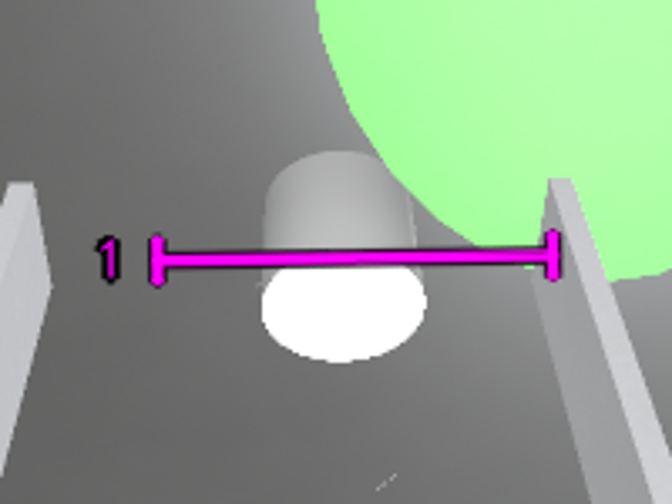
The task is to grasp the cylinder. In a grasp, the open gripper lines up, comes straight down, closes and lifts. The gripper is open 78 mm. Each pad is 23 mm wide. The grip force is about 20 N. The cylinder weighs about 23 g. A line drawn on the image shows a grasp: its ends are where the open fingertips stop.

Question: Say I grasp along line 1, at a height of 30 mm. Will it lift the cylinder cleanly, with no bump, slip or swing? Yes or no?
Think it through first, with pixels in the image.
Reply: Open fingertips: (157, 260) and (552, 255)
Way in: clear.
Between the pads: nothing. They close 2 mm short of it.
Answer: No
